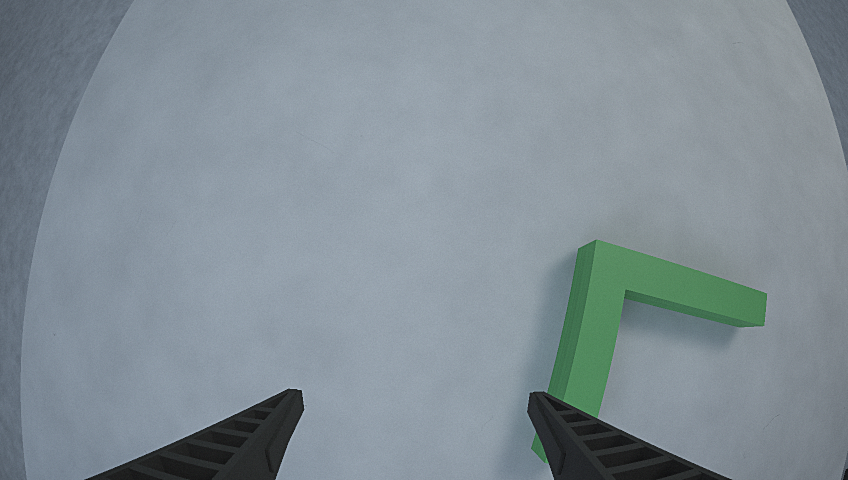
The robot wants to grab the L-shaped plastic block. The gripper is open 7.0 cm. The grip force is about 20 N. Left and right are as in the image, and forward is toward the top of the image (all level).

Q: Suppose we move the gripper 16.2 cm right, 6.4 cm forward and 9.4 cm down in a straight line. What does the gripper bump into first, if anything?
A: The L-shaped plastic block
